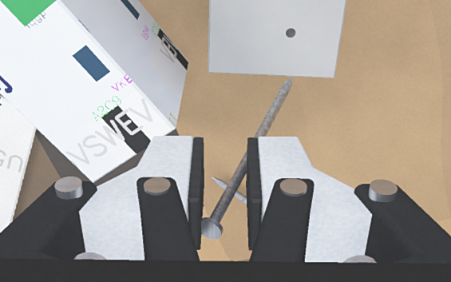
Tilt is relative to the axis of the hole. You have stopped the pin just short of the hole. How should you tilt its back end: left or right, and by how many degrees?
Right, 21°
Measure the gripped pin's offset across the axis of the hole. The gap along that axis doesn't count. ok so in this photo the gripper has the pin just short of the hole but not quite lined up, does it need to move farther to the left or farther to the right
farther to the right
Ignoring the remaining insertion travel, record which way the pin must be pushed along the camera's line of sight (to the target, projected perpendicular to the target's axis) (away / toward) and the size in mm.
Toward, 6.7 mm
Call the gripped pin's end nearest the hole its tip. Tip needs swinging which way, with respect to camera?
Away from the camera.
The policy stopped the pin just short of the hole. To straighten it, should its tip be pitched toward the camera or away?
Its tip should be pitched away from the camera.
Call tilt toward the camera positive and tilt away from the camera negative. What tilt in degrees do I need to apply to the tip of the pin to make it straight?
-5°
